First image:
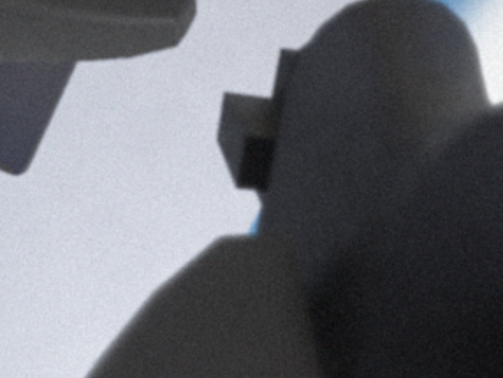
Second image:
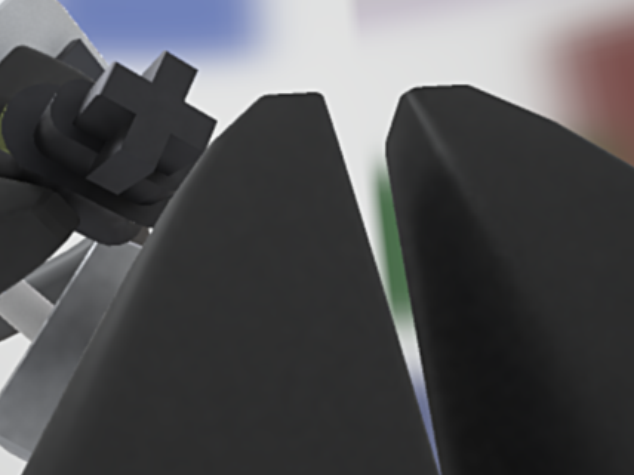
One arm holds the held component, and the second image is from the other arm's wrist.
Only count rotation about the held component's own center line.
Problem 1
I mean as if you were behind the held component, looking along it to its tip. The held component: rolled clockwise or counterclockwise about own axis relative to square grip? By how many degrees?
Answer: 11 degrees clockwise
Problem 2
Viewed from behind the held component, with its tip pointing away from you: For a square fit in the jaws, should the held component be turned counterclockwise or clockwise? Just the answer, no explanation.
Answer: Counterclockwise
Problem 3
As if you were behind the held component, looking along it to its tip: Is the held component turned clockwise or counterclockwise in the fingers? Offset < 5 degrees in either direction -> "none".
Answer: Clockwise
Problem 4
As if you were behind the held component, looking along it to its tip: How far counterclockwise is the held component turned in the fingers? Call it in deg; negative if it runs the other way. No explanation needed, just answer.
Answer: -11
